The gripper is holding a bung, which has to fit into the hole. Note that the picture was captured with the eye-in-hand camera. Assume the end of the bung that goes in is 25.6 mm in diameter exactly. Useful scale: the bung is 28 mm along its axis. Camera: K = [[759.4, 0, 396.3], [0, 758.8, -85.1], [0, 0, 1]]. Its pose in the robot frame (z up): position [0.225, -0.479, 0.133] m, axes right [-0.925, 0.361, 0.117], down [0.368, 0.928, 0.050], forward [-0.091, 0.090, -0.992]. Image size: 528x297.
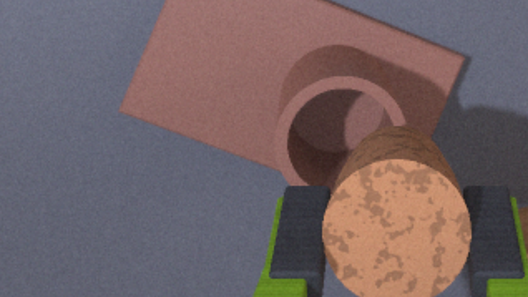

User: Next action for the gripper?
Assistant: Swing the bung's tail end 6° right and 3° to the far side, pivoting on its leading end. Shift the bung 10.6 mm left and 4.1 mm to the near side. Then push it straight in.

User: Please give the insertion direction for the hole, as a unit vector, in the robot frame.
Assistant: [0.00, 0.00, -1.00]

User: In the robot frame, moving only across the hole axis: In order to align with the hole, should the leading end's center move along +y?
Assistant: no

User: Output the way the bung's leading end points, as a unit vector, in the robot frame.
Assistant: [-0.10, 0.06, -0.99]

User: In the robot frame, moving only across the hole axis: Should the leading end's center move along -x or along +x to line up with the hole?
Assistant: +x

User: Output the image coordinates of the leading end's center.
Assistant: (396, 175)

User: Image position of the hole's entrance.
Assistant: (341, 141)

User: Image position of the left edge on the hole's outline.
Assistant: (288, 154)

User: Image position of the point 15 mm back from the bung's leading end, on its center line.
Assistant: (396, 203)

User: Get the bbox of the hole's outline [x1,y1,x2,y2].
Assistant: [287, 88, 395, 194]

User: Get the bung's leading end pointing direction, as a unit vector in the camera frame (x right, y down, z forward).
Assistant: [0.00, -0.03, 1.00]

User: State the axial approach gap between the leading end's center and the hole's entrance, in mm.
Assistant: 17.1

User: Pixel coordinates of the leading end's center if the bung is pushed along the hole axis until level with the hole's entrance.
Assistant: (388, 147)
